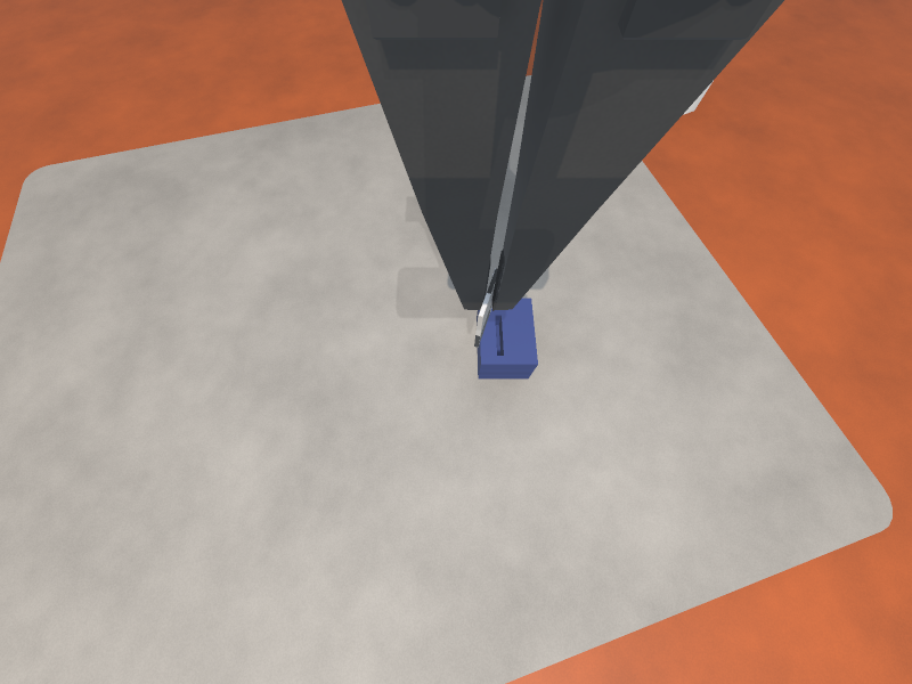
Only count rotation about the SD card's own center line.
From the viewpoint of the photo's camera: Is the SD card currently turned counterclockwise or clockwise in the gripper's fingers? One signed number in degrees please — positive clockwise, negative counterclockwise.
19
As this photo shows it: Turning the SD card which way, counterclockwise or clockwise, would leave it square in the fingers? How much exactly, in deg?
Counterclockwise, 19°
